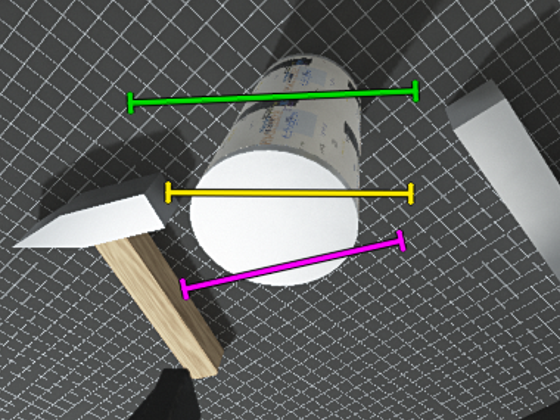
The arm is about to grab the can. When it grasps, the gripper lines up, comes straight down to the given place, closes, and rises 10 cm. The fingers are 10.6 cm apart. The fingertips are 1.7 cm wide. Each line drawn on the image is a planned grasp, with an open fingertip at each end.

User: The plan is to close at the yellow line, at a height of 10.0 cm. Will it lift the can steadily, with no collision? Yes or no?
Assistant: Yes
